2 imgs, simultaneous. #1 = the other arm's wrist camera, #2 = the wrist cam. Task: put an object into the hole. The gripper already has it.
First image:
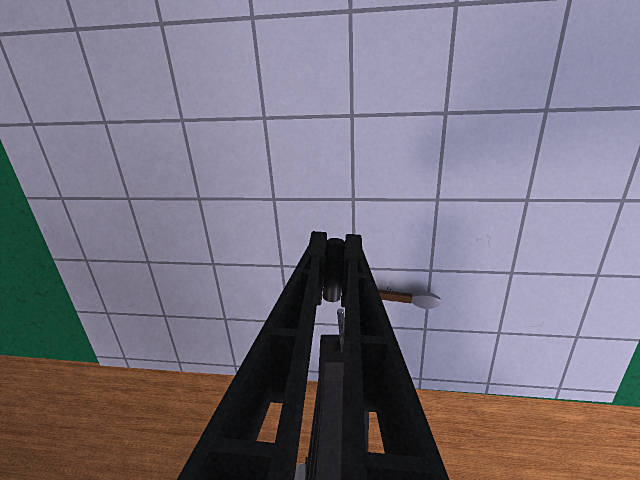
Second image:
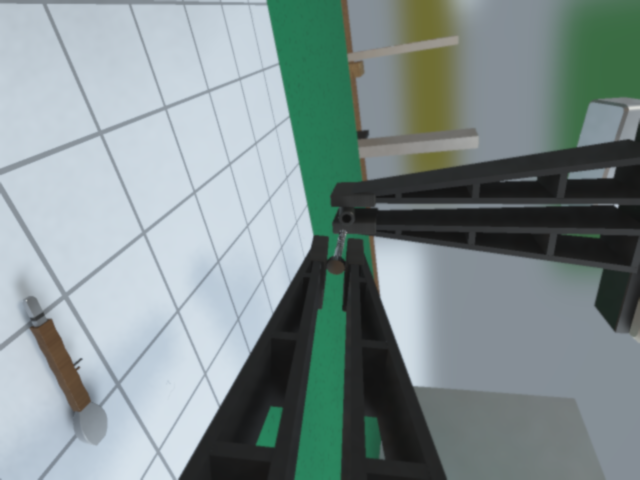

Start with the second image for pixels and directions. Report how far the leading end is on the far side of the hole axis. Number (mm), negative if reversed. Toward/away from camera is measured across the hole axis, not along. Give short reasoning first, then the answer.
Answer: The second image: leading end at [342, 232], hole at [346, 218]
The first image: leading end at [340, 310], hole at [331, 298]
Let g be the gap along the axis, d the offset away from the second image's camera, and s the offset to the right in the second image
s ≈ -1.3 mm
In the second image it looks 5.9 mm out along the axis: 0.36 g + 0.93 d + 0.01 s = 5.9
In the first image it looks 4.4 mm out along the axis: 0.88 g - 0.05 d + 0.47 s = 4.4
Solving: g = 5.9 mm, d = 4.1 mm
=> +4.1

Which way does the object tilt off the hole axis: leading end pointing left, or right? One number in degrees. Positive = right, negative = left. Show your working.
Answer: Leading end at [342, 232]
20 mm back along its center line: [337, 259]
If it were straight, that would be at [341, 253]
The difference has a component of 4.3 px left
At about 2.6 px/mm, that's 4.3 / 2.6 = 1.7 mm
Its rear end leans asin(1.7 / 20) = 5° that way, so its leading end points right
=> +5

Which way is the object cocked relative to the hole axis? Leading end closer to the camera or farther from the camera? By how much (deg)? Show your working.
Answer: If it were straight, the object would be seen about 23° from end-on
It's seen about 33° from end-on
Its rear end leans 33 - 23 = 10° farther from the camera, so its leading end points closer to the camera
=> Closer, 10°
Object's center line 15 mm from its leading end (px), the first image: [343, 340]
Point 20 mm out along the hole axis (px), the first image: [328, 342]
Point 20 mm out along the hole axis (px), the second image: [345, 237]
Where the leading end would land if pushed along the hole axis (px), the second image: [343, 227]
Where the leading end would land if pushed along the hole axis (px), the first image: [341, 297]

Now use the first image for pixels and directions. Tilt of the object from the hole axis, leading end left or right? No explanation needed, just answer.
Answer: Left

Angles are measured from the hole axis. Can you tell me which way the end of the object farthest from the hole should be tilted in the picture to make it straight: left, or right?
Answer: Left
